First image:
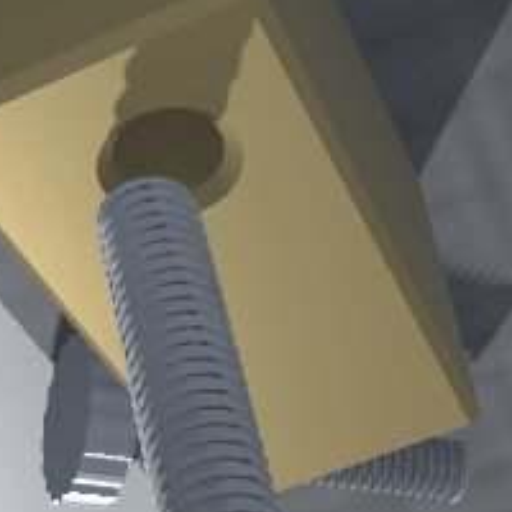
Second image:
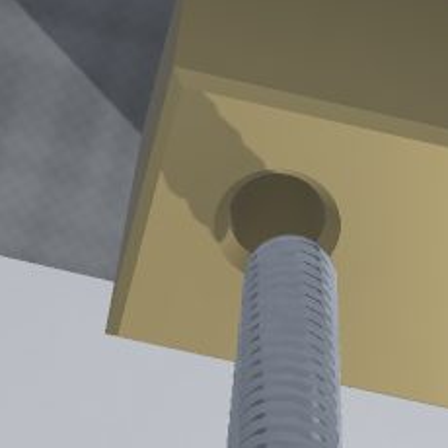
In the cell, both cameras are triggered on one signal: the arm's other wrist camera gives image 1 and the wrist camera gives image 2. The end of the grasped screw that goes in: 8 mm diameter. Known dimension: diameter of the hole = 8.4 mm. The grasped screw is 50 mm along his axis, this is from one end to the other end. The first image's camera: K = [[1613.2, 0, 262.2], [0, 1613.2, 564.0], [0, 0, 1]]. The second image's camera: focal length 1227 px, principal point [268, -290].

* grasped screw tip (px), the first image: [147, 215]
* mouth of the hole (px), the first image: [170, 164]
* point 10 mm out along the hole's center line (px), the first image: [185, 264]
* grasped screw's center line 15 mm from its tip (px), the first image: [180, 356]
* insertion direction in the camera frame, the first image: [-0.14, -0.84, 0.53]
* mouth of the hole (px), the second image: [277, 225]
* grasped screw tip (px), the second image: [290, 275]
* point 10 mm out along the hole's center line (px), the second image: [278, 305]
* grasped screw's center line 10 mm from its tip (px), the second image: [287, 350]
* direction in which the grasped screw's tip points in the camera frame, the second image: [0.04, -0.11, 0.99]
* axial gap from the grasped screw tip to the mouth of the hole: 2.0 mm
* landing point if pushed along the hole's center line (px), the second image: [290, 260]
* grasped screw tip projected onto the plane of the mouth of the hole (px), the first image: [145, 196]
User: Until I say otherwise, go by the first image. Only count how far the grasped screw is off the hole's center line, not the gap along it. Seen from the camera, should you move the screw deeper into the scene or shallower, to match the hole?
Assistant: Shallower
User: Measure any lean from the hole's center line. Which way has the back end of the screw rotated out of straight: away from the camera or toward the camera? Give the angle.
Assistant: Toward the camera, 4.9°
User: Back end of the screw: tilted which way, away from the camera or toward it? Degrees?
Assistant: Toward the camera, 4.9°
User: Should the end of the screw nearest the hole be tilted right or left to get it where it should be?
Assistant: right
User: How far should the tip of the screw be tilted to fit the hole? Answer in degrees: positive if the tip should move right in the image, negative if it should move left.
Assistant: +3.6°
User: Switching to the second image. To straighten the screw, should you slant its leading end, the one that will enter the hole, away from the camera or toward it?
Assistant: toward
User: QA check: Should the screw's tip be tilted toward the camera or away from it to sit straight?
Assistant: The tip should be tilted 5.8° toward the camera.
